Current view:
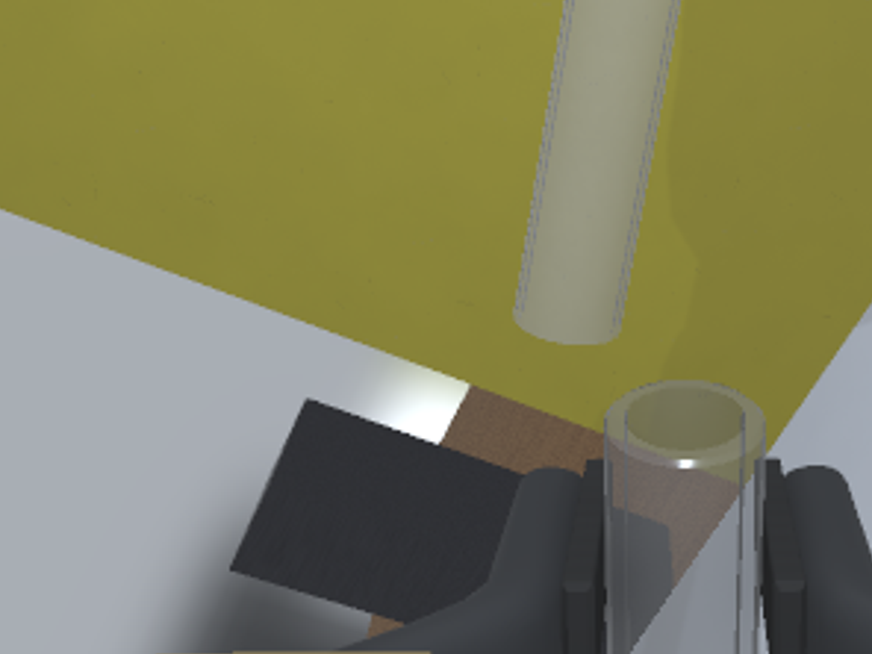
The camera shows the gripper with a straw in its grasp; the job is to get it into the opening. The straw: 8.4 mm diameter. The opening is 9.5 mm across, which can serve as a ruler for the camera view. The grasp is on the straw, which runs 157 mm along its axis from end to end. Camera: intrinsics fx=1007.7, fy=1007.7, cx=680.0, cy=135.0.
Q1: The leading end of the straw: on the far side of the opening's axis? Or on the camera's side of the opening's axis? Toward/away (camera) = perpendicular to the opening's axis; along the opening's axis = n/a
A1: far side
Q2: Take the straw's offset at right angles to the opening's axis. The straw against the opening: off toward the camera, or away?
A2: away
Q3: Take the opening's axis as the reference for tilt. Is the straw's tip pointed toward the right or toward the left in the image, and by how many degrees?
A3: Toward the left, 10°
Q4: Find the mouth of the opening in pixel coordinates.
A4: (685, 416)
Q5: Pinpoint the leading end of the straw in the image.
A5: (567, 322)
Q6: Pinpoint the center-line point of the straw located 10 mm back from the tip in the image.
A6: (587, 201)
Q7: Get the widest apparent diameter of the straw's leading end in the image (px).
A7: 106
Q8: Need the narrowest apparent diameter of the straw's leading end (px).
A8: 42
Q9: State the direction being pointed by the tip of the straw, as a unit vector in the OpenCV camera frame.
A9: [-0.18, 0.96, 0.19]
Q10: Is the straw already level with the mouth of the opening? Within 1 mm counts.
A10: no
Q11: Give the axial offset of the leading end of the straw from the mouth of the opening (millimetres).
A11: 6.8
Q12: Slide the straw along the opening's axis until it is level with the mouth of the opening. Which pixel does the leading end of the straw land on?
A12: (568, 399)
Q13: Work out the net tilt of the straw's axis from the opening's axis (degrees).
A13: 11
